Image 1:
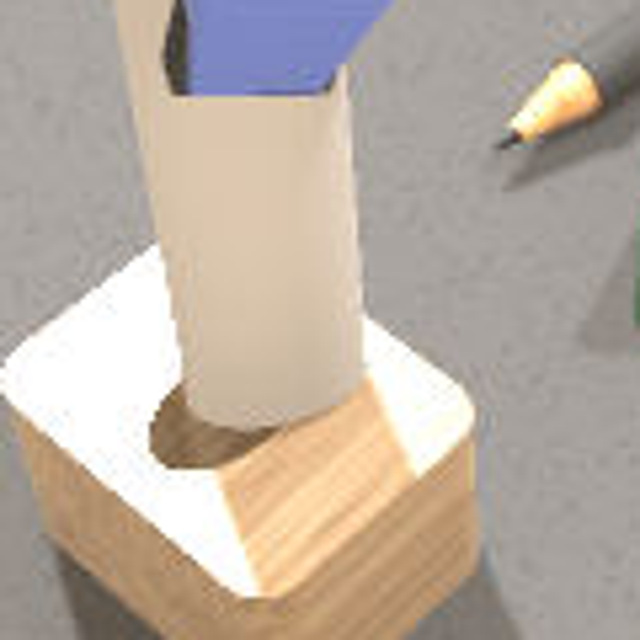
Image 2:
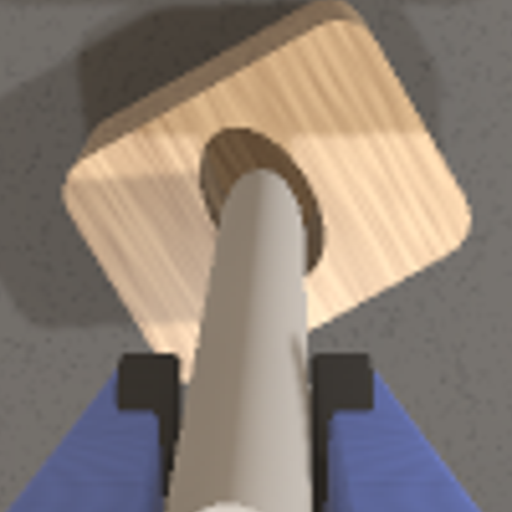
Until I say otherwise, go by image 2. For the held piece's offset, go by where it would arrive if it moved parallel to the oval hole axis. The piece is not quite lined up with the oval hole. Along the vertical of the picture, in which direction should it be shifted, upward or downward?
Upward

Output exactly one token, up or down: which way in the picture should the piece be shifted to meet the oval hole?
up

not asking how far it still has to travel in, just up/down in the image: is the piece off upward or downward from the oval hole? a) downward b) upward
a

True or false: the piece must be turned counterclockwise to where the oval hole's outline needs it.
True
